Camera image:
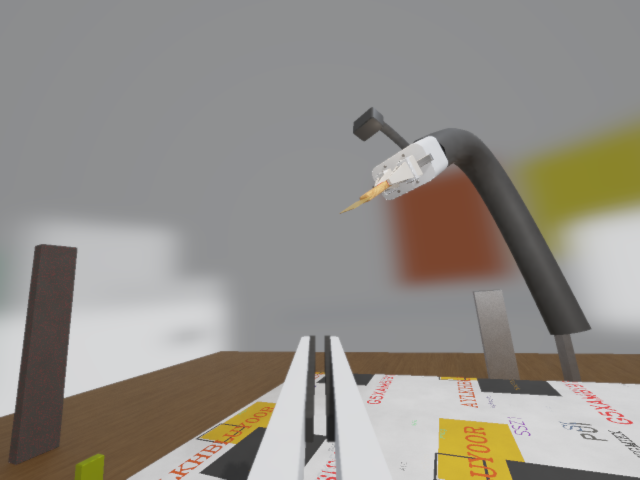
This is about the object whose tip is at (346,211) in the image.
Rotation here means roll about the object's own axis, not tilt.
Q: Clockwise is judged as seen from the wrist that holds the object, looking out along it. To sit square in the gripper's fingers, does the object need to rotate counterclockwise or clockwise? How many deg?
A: Clockwise, 6°

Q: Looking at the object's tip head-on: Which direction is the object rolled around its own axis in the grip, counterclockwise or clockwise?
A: Clockwise
